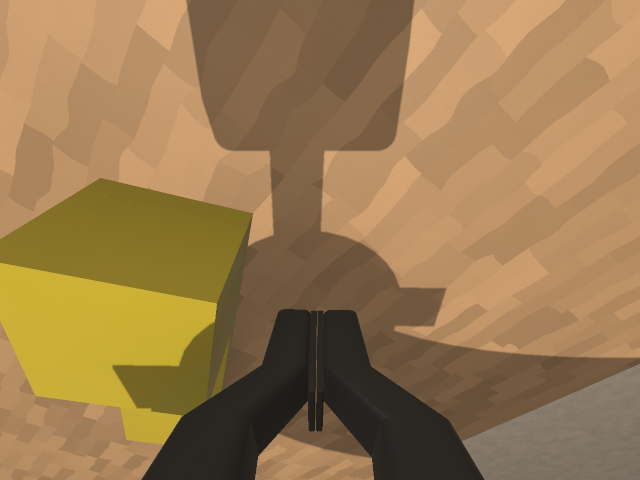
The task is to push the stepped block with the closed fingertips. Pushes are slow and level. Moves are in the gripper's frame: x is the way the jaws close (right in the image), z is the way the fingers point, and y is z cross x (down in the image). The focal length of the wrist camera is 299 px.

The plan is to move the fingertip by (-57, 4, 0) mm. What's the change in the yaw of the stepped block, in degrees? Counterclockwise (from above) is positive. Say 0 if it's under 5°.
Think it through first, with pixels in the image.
The push goes from (317, 331) to (136, 338).
In the image, it goes mostly left.
The center of mass is at (161, 336). Projected to the push's height, it's at (146, 363).
The push's line passes above the center of mass.
Pushing left, above the center of mass, turns it counterclockwise.
Answer: 25

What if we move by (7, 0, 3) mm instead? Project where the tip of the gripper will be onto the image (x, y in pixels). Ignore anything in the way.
(338, 324)

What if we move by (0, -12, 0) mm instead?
(317, 303)

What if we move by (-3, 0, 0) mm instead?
(307, 331)

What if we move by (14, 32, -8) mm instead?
(356, 412)

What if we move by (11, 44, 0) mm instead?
(344, 407)
